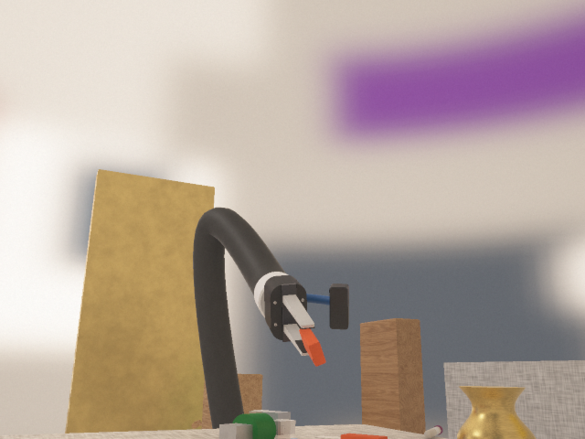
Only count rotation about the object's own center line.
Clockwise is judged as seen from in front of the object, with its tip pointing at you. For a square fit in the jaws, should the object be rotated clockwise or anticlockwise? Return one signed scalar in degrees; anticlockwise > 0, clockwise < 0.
-17
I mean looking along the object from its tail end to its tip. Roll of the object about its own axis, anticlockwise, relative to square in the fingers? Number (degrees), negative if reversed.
-17
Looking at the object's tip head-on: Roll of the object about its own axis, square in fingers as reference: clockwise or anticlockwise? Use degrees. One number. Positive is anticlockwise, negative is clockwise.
17
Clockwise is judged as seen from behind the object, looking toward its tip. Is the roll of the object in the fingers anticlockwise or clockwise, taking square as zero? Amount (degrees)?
Clockwise, 17°
